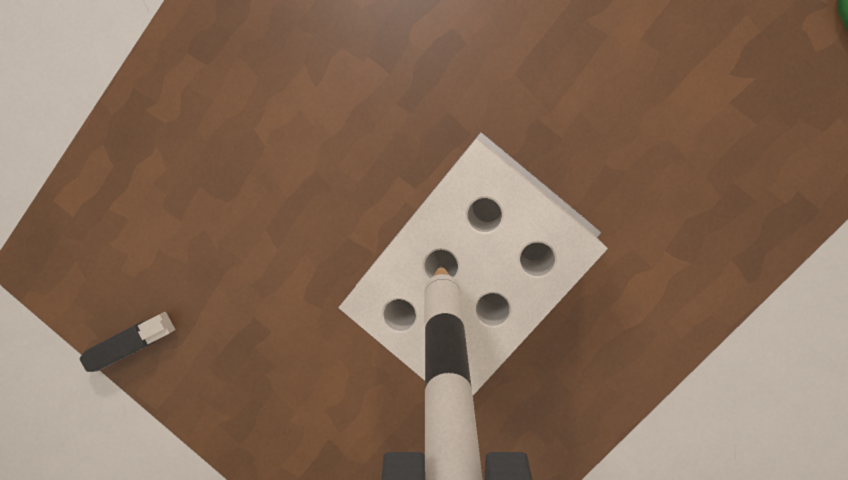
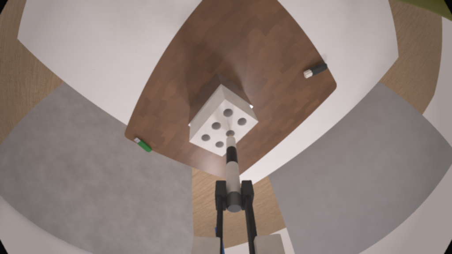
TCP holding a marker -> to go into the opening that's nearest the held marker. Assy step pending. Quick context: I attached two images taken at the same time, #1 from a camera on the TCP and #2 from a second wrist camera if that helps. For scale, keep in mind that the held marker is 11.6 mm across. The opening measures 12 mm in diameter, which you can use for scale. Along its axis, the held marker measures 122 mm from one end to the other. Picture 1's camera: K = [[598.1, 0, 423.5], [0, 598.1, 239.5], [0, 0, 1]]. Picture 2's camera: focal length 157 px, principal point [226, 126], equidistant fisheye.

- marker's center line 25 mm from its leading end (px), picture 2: [230, 142]
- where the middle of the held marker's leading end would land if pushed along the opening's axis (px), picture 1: [441, 266]
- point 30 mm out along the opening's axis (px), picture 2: [234, 149]
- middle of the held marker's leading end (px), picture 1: [440, 266]
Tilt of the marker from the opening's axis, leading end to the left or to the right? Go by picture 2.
right
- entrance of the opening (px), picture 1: [440, 266]
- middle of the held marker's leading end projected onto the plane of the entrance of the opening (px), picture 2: [230, 133]
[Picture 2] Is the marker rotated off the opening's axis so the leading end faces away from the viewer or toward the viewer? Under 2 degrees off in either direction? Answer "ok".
away
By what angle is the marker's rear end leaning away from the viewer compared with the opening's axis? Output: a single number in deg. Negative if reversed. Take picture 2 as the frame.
-16.2
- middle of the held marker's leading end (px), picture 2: [230, 133]
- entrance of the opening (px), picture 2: [230, 133]
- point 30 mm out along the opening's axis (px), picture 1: [430, 284]
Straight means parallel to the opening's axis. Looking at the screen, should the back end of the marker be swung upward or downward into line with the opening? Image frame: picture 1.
upward
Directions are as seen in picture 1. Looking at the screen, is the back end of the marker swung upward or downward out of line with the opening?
downward
